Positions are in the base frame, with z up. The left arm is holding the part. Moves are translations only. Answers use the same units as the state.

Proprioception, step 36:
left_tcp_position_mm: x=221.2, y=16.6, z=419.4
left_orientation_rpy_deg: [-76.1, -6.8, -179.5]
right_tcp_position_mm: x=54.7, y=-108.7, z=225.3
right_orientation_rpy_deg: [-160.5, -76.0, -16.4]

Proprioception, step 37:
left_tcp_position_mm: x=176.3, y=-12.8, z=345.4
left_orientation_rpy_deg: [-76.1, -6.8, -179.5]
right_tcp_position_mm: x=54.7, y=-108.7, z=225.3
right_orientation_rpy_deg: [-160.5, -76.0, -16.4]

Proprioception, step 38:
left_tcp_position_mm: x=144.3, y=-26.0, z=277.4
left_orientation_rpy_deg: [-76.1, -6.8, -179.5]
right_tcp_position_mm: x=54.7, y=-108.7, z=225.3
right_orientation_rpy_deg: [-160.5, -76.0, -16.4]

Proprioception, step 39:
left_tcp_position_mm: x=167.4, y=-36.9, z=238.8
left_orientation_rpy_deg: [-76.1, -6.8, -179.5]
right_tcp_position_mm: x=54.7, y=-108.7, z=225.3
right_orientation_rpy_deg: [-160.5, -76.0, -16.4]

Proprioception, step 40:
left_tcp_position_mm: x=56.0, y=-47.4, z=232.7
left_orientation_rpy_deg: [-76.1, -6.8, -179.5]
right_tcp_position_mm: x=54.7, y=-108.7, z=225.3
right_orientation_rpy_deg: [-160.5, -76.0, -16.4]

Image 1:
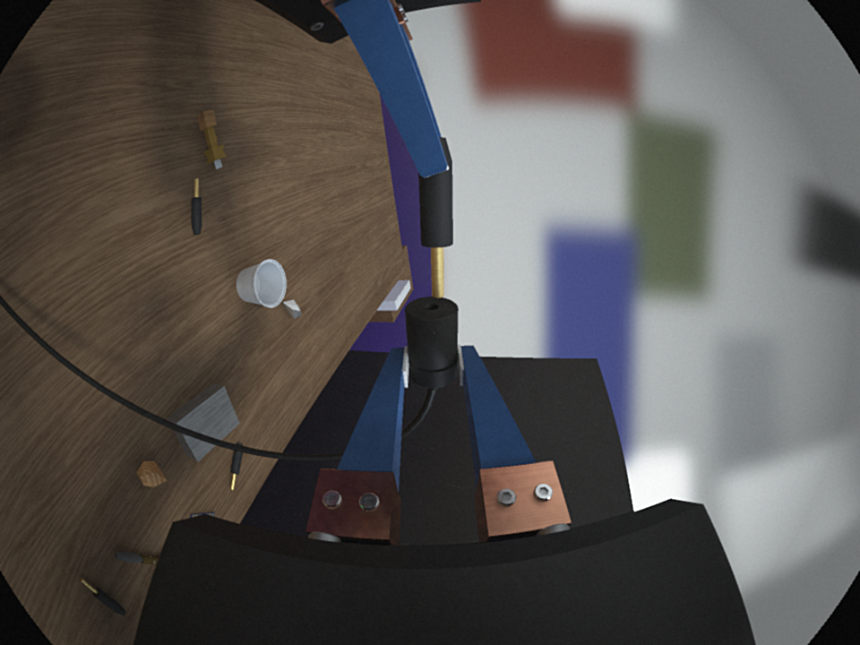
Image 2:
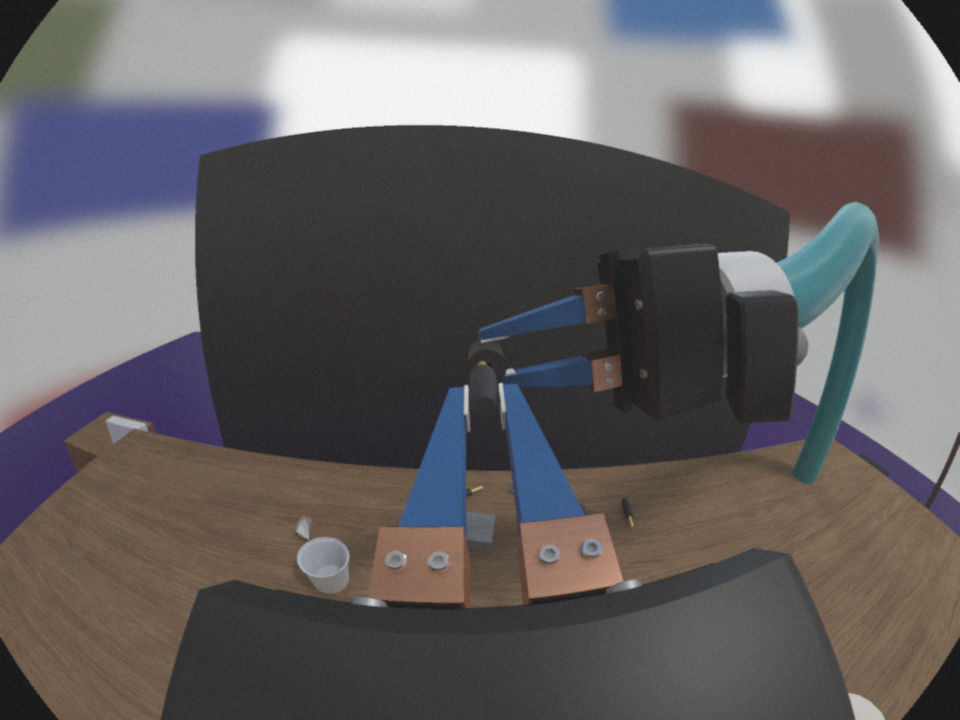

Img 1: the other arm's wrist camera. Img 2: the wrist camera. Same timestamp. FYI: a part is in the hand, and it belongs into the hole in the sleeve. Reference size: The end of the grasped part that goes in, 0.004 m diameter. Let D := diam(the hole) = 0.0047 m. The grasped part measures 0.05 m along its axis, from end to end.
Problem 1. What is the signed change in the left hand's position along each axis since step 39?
x=-111.4, y=-10.5, z=-6.1
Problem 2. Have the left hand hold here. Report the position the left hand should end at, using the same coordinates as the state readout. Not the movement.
x=56.0, y=-47.4, z=232.7
